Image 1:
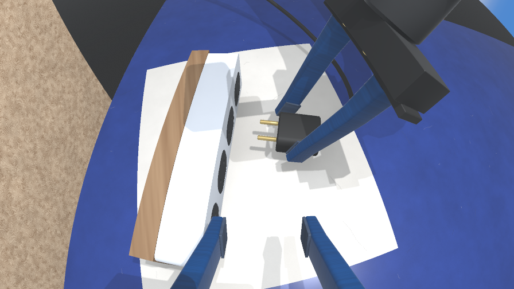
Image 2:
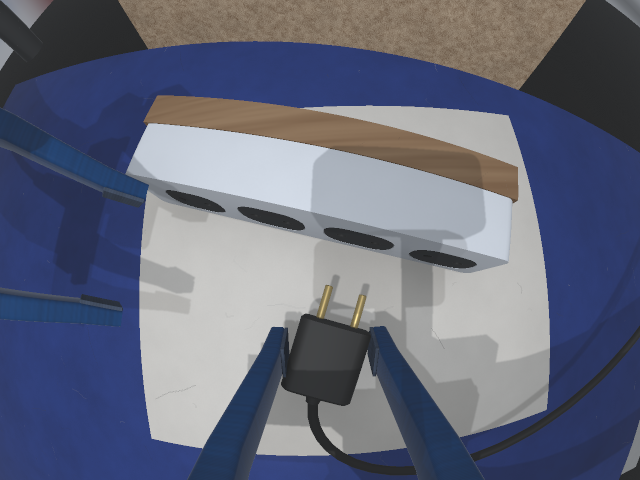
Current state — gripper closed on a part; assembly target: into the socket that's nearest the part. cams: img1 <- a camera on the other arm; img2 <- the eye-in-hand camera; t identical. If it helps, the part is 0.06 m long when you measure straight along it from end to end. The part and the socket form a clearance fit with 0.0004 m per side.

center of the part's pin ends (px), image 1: [258, 129]
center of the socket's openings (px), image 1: [230, 125]
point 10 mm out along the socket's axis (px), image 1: [240, 126]
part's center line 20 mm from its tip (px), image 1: [279, 131]
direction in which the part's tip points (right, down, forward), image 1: [-0.99, -0.11, 0.08]
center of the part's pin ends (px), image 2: [346, 290]
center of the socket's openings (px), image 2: [358, 239]
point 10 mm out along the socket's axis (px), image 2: [354, 257]
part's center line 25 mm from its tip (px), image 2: [333, 334]
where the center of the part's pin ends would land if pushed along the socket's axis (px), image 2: [357, 240]
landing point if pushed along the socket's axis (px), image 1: [230, 127]

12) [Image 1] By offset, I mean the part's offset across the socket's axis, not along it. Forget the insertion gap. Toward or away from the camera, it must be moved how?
Toward the camera

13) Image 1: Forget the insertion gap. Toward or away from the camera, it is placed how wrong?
Too far away from the camera

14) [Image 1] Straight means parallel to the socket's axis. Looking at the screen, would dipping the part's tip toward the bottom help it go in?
Yes

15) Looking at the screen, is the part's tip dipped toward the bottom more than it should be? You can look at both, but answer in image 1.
No
